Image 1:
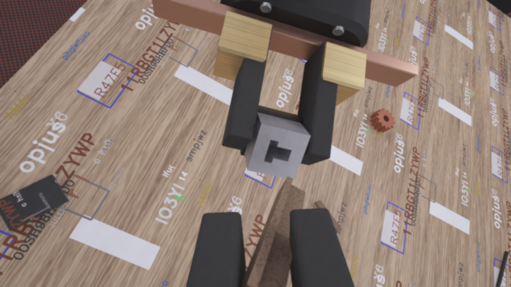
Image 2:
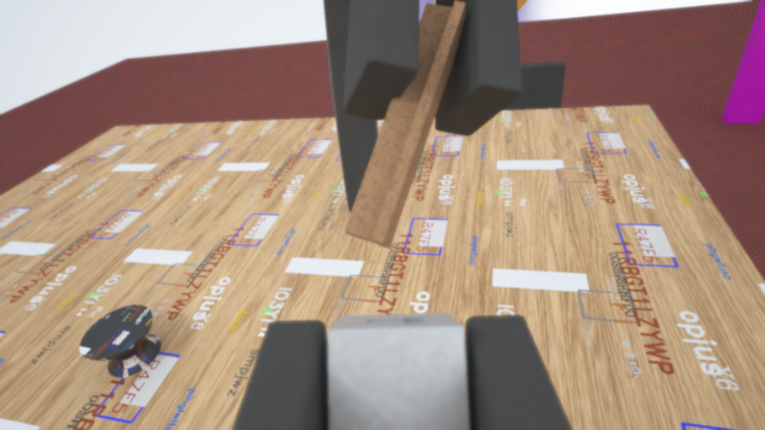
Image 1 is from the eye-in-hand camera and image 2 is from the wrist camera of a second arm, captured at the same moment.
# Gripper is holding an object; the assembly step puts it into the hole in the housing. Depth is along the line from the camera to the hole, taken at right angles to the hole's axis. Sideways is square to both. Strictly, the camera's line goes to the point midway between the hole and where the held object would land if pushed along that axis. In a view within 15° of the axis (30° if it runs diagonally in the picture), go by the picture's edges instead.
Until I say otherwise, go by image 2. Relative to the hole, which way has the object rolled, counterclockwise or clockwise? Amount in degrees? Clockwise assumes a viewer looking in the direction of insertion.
clockwise, 9 degrees
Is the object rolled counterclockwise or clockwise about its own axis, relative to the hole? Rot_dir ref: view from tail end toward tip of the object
clockwise
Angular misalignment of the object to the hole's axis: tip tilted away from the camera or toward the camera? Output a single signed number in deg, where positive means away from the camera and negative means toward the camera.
-2
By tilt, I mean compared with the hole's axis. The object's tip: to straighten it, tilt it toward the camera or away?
Away, by 2°.
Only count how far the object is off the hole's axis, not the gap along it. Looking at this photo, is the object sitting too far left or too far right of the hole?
It's sitting too far left.
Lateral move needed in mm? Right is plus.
5 mm
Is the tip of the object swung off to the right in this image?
No.
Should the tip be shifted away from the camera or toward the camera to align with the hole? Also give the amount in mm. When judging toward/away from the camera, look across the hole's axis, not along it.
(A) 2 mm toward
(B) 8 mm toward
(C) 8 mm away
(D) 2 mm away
B
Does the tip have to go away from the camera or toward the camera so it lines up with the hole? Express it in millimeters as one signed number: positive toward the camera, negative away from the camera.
8
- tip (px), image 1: [292, 190]
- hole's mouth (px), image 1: [278, 153]
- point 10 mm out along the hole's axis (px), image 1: [283, 164]
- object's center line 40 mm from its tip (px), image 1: [269, 267]
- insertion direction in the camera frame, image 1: [-0.09, -0.36, 0.93]
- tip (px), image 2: [366, 239]
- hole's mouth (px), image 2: [395, 320]
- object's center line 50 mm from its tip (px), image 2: [443, 20]
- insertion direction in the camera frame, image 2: [0.03, 0.99, -0.14]
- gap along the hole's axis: 15 mm
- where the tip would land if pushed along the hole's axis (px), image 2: [368, 316]
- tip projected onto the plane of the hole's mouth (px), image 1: [284, 172]
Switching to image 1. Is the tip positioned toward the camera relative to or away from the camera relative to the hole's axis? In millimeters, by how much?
away, 9 mm
